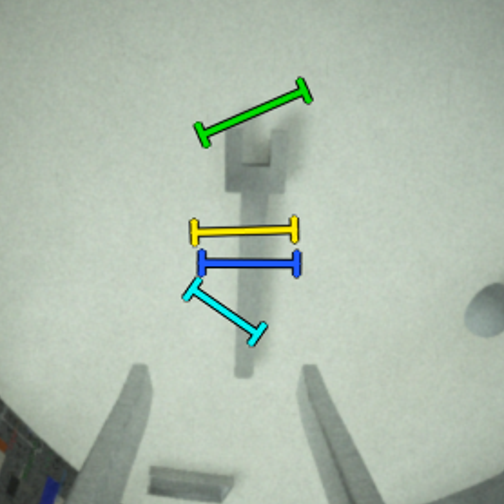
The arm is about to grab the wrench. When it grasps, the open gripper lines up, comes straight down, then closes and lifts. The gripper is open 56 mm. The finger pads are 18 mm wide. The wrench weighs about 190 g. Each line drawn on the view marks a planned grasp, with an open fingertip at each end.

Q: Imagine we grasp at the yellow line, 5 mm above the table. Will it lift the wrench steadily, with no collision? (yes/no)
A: yes
